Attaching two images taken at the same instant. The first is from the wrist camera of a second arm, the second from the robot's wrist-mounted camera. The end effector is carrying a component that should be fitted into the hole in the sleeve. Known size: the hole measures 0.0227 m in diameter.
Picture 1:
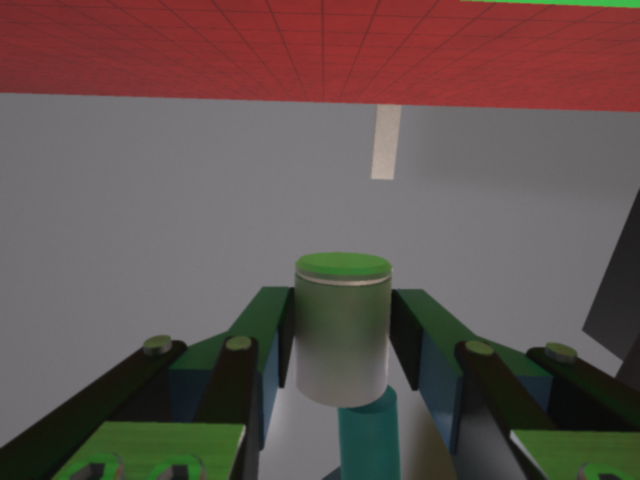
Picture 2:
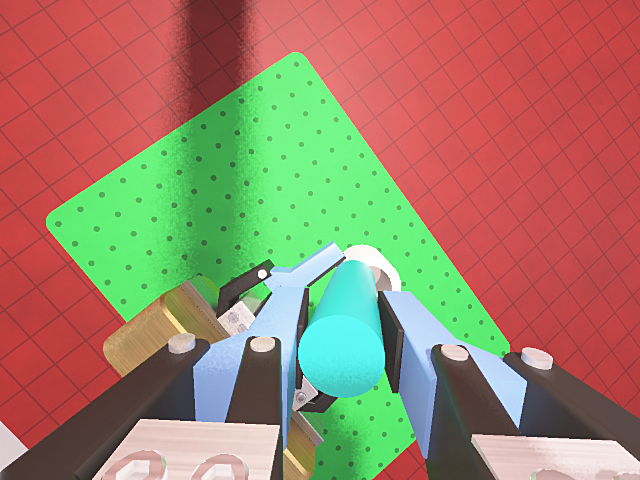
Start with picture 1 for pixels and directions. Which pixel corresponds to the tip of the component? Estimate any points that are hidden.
(366,394)
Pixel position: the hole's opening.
(339,375)
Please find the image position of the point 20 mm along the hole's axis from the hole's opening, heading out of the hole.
(338,429)
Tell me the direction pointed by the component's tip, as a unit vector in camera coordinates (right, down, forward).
[-0.06, -1.00, -0.04]
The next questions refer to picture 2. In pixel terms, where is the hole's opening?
(368,288)
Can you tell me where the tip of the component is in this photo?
(353,280)
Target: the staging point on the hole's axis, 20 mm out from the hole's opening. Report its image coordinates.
(374,302)
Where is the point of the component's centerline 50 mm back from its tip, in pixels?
(346,322)
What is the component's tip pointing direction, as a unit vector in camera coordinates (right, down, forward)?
[0.16, -0.11, 0.98]
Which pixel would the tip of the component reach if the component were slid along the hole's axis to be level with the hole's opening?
(352,278)
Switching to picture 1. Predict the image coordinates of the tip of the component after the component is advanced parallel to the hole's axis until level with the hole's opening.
(366,381)
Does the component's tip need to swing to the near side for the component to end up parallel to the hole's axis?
yes
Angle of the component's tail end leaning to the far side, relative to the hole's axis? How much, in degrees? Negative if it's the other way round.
-3.5
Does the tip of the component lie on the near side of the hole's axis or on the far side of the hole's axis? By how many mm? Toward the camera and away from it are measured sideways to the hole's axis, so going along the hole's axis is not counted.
near side, 1.9 mm
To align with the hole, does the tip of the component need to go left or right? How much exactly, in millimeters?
left, 9.0 mm
